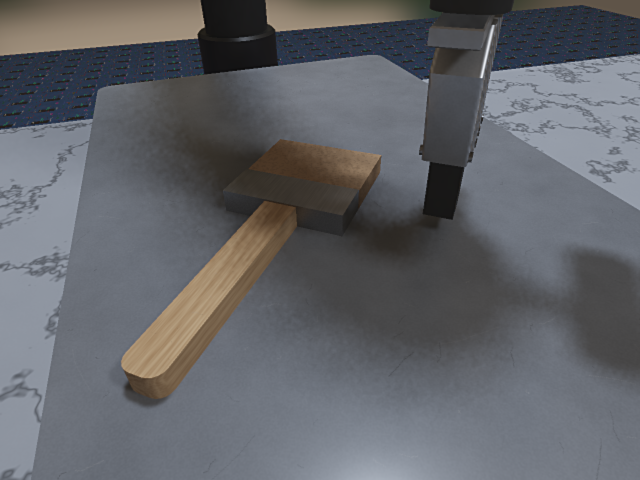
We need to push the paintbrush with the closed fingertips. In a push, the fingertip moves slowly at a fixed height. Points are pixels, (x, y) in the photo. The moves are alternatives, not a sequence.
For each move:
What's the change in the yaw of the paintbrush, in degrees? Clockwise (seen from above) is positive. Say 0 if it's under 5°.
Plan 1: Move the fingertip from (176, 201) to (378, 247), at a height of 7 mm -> -43
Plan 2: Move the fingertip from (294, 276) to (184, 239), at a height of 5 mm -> 34
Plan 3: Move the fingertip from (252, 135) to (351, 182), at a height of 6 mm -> 31
